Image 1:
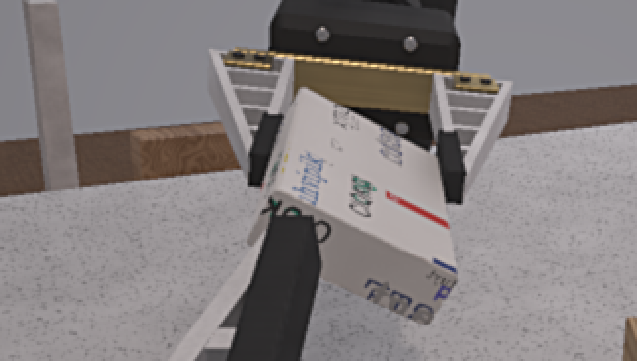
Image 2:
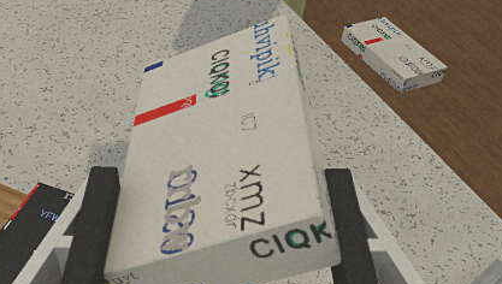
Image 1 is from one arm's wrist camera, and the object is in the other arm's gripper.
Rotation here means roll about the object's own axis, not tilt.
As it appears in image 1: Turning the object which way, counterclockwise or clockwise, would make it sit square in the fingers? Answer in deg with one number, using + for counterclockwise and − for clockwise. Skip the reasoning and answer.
23

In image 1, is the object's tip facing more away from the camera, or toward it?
toward
